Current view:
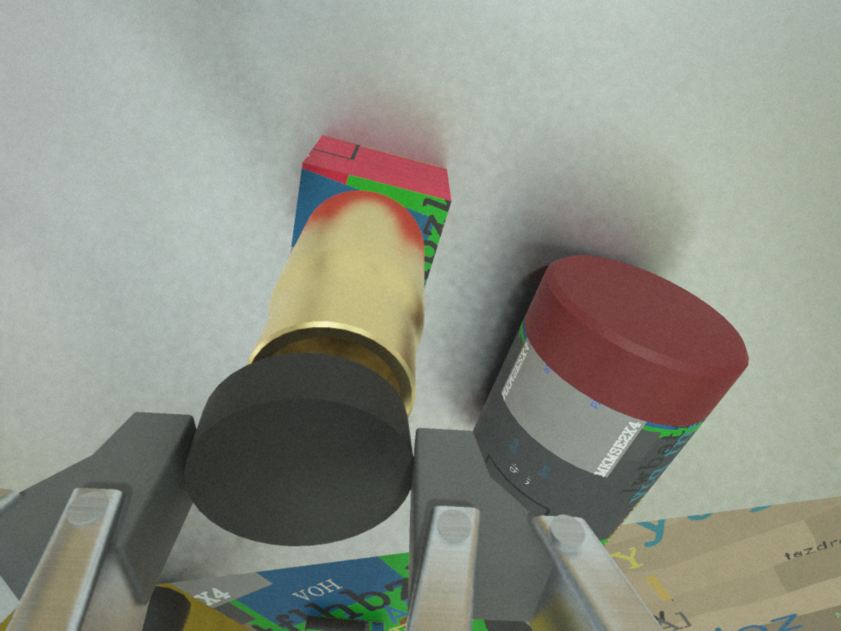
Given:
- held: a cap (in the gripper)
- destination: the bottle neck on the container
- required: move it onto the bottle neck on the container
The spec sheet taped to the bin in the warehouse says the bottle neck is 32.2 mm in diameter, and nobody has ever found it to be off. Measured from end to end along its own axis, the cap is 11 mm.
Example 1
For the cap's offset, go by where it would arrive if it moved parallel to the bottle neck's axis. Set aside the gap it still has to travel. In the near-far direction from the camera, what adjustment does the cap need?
Move it nearer the camera.
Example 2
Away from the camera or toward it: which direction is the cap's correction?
Toward the camera.
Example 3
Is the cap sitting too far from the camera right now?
Yes
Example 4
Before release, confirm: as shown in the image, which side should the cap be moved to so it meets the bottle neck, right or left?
Right
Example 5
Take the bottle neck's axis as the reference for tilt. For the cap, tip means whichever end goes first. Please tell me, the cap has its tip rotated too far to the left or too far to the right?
Too far to the left.
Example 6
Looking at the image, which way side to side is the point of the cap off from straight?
Left
